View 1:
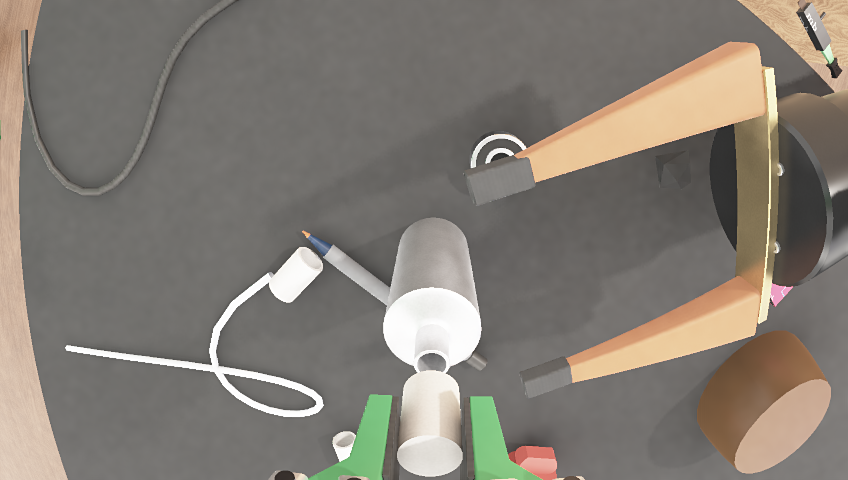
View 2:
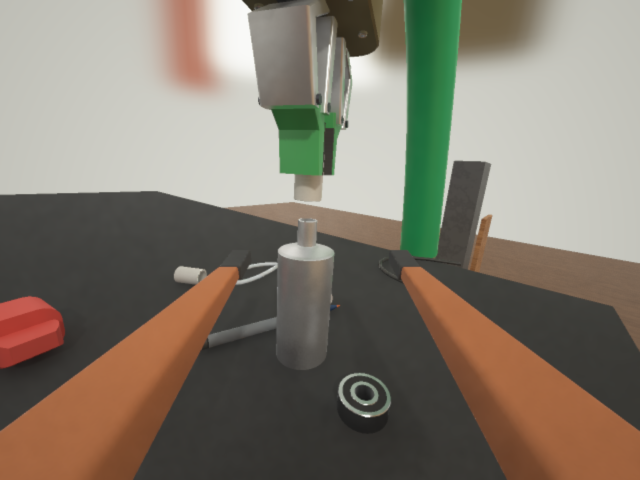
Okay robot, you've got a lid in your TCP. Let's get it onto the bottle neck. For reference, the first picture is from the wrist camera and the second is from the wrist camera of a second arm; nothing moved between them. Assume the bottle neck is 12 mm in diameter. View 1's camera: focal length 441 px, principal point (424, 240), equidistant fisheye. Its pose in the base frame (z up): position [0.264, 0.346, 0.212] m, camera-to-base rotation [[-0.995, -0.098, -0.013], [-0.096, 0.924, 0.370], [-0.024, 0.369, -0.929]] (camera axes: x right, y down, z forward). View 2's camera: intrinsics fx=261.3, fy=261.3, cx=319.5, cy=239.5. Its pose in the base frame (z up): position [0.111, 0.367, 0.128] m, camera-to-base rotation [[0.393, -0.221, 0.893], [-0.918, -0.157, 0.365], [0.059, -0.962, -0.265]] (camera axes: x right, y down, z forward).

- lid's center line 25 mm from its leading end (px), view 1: (429, 451)

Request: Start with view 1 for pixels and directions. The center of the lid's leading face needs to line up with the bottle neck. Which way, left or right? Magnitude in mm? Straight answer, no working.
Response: 0.0 mm

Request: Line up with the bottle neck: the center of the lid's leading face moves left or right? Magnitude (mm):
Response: 0.0 mm

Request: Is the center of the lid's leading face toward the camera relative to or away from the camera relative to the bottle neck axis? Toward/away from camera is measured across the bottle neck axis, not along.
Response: away

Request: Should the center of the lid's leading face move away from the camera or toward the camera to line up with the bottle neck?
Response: toward
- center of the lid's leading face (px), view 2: (307, 199)
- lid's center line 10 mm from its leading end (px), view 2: (308, 183)
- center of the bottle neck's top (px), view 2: (307, 220)
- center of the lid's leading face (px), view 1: (431, 391)
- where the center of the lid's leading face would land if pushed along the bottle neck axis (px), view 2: (306, 219)
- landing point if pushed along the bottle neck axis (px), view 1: (431, 366)
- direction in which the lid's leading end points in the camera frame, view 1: [0.03, -0.36, 0.93]
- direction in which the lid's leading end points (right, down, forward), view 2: [-0.06, 0.96, 0.26]
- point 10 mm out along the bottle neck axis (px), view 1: (431, 384)
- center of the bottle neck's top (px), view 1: (431, 364)
